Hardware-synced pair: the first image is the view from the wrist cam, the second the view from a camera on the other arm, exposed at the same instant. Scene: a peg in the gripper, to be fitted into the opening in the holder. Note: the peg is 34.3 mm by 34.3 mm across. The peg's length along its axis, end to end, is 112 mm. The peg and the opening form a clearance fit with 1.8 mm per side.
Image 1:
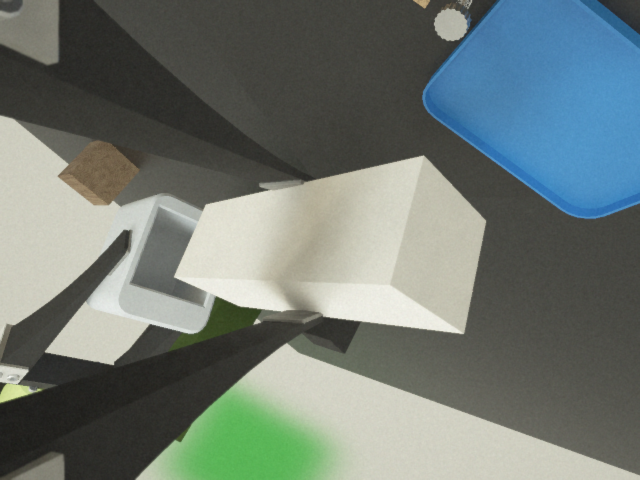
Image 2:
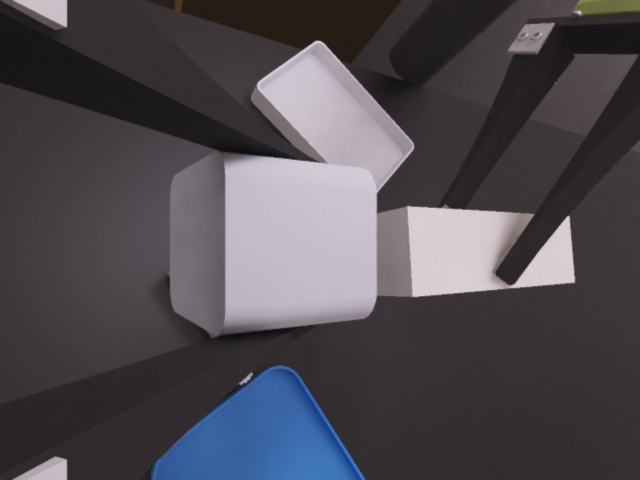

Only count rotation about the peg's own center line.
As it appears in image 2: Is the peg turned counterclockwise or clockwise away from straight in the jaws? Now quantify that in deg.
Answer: 26° counterclockwise

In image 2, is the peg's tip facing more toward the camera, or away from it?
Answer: toward
